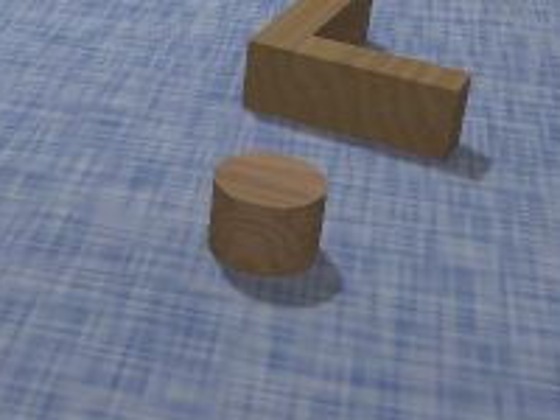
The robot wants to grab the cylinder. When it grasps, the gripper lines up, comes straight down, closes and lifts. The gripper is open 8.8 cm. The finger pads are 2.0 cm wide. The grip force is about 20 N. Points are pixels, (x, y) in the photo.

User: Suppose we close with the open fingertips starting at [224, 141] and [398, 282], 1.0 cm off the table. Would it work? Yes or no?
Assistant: Yes
